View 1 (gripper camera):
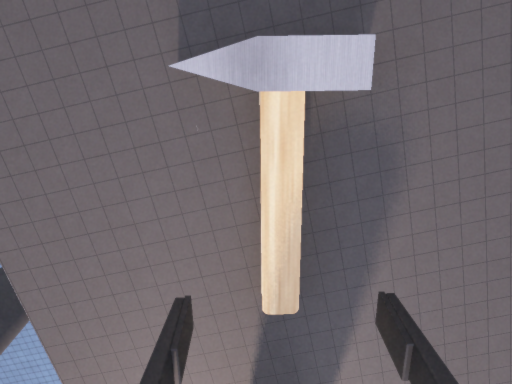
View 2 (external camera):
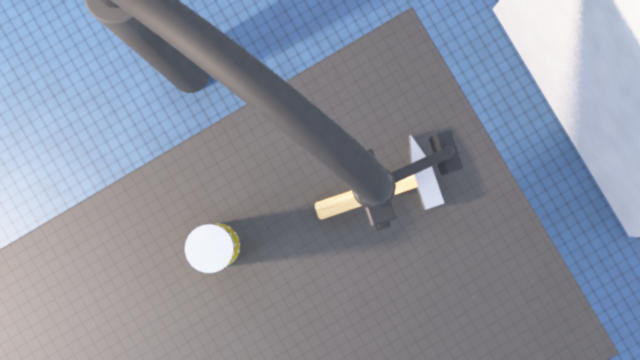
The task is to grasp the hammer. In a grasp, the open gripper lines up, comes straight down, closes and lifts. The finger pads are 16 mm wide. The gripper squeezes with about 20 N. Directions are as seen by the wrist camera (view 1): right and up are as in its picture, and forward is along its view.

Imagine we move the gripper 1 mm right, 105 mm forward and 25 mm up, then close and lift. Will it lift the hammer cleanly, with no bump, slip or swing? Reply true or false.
false
